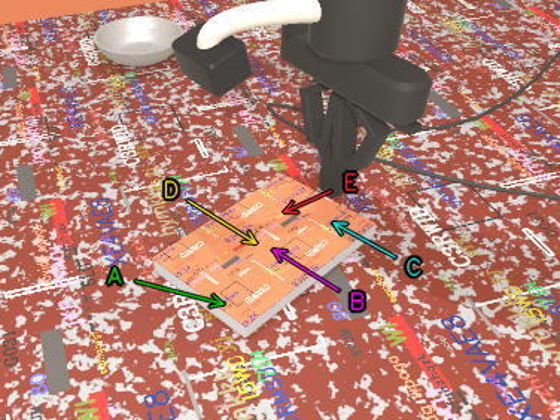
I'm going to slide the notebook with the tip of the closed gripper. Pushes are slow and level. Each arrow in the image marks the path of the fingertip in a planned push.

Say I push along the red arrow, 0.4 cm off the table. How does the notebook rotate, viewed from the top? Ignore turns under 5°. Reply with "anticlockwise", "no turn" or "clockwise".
anticlockwise
